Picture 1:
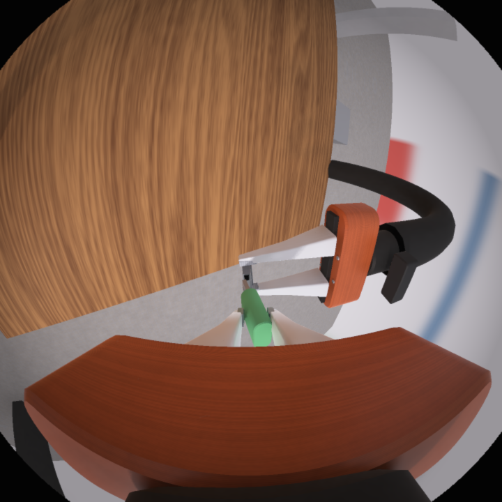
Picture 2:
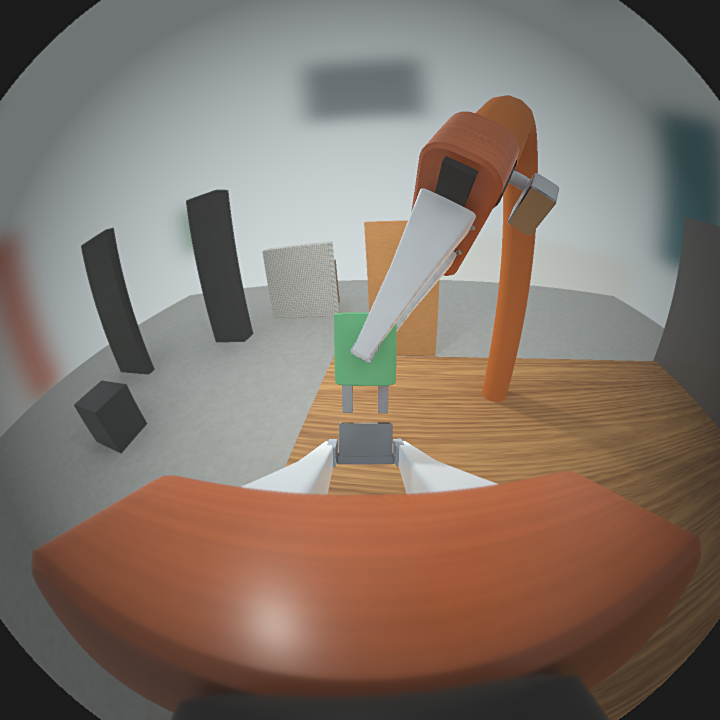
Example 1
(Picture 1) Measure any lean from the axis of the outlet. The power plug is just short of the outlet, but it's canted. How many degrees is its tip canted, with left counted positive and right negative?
+15°
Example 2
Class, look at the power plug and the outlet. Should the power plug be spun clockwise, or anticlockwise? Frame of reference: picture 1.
anticlockwise
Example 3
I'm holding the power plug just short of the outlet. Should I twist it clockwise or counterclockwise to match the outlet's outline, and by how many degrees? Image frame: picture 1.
Counterclockwise, 4 degrees.
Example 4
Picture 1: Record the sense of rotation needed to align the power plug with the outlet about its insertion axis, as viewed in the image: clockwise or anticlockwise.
anticlockwise
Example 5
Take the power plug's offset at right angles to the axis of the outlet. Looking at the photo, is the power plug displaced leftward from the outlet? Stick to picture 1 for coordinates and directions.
Yes
